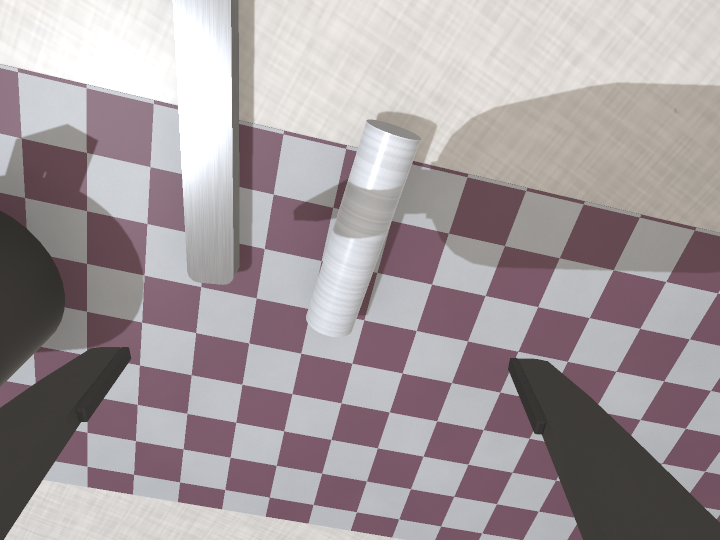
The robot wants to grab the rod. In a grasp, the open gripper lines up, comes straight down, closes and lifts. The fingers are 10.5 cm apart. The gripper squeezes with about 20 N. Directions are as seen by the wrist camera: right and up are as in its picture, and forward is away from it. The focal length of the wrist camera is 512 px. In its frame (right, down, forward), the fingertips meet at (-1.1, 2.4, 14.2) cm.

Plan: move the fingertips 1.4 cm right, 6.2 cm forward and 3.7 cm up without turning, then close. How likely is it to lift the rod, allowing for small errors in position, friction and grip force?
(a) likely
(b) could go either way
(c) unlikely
b

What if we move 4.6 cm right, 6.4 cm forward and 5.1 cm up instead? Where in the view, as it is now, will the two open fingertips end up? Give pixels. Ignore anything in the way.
(316, 199) and (576, 206)

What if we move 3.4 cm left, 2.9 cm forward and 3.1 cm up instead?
(66, 247) and (380, 256)

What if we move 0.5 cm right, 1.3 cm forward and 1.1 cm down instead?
(167, 380) and (512, 390)

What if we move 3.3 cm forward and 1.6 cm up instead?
(173, 289) and (480, 297)

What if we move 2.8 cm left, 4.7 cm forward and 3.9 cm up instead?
(110, 226) and (395, 235)

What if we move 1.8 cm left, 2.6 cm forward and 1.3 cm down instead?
(110, 379) and (429, 388)
